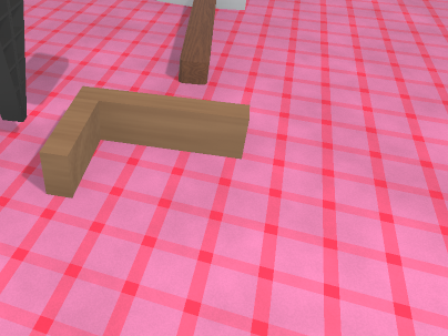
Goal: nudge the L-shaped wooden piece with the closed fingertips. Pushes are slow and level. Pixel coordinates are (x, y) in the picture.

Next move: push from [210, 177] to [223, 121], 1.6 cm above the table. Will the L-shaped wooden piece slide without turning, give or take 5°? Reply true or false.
false
